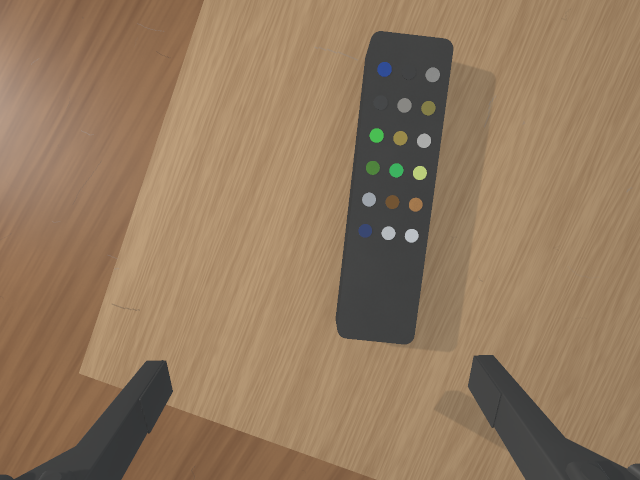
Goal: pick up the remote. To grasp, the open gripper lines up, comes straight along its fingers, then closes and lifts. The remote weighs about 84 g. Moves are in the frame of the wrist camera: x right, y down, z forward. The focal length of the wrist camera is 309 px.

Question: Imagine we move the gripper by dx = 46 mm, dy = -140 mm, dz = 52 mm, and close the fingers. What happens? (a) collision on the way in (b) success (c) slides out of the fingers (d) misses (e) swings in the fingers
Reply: b

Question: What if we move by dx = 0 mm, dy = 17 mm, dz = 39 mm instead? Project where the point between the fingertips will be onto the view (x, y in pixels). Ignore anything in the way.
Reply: (320, 374)

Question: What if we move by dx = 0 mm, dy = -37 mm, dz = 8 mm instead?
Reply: (320, 264)
